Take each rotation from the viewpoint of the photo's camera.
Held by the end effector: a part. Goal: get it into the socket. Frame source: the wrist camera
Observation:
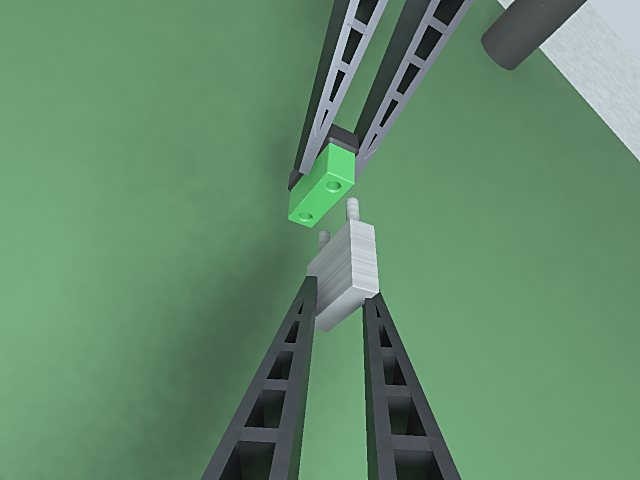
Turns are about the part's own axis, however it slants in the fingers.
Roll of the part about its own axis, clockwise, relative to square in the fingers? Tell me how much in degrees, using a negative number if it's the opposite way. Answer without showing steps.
28
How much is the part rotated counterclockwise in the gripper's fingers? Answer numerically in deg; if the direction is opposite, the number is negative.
-28
